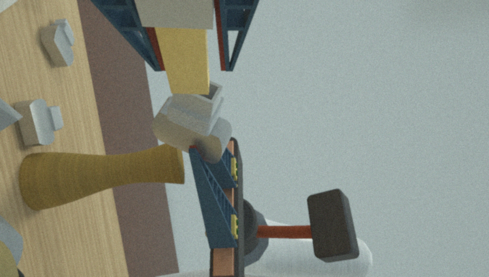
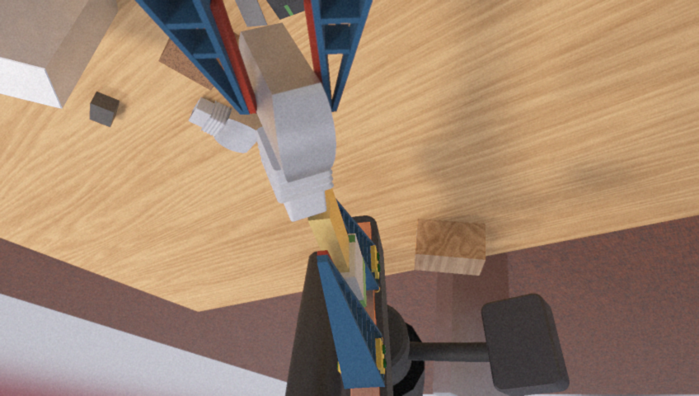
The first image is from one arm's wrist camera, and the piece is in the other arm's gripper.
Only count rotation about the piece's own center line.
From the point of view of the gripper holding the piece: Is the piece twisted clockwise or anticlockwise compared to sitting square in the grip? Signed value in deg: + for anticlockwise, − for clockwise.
22
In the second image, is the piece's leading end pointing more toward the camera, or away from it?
Away
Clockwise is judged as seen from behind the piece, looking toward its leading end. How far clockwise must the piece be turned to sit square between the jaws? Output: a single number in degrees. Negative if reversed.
22
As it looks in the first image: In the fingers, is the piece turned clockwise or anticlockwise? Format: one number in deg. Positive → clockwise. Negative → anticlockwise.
22
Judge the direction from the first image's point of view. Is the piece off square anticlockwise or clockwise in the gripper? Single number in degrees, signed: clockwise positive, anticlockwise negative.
22
